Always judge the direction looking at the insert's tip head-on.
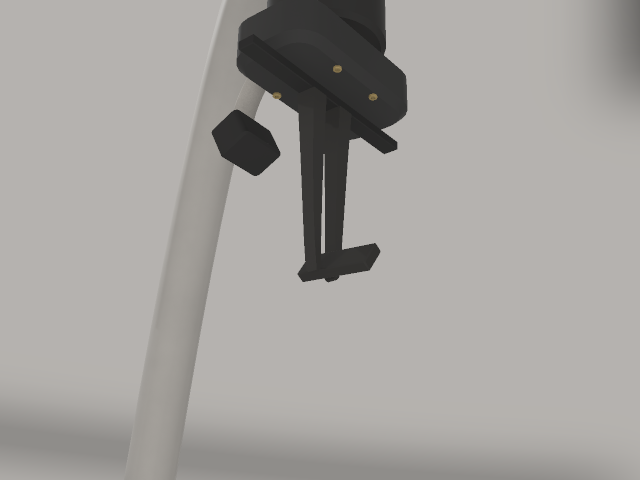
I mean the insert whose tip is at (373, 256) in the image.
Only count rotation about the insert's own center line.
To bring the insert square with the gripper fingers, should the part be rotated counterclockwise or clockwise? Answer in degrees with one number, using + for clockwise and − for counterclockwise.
-31
